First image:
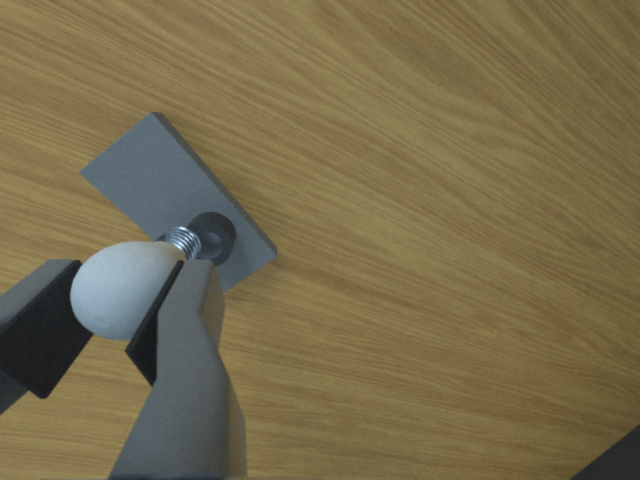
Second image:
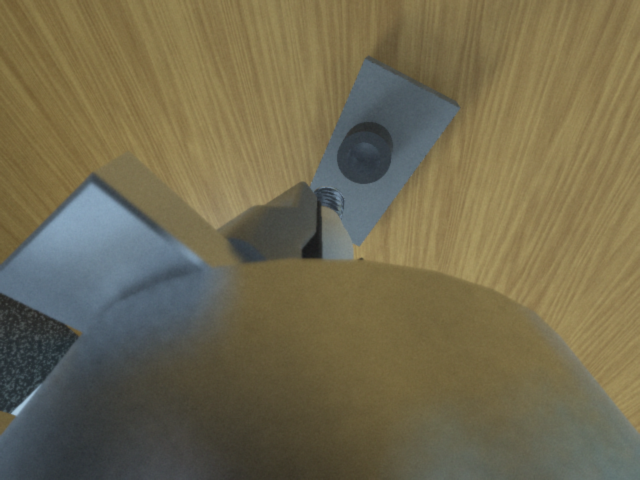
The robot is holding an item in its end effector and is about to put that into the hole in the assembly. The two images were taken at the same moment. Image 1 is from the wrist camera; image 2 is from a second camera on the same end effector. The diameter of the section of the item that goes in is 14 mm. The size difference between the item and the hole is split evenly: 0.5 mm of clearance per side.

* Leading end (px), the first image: (183, 243)
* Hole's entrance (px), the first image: (206, 245)
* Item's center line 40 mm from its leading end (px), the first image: (110, 313)
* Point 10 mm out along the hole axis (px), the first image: (201, 254)
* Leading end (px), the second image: (328, 199)
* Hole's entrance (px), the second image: (363, 159)
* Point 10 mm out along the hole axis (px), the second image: (360, 168)
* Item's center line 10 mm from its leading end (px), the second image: (324, 214)
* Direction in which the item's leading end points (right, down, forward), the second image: [0.20, -0.69, 0.69]
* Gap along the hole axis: 25.6 mm
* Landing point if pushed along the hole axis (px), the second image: (340, 173)
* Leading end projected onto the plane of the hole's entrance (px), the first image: (200, 220)
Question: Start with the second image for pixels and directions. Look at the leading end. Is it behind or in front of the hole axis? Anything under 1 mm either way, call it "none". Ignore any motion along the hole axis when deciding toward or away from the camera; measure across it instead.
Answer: Behind
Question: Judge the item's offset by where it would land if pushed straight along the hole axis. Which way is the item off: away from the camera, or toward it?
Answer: away
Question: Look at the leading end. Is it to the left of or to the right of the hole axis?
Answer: Left
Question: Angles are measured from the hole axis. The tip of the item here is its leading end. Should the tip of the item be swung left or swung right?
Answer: It should be swung right.
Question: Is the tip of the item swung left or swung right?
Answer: It's swung left.
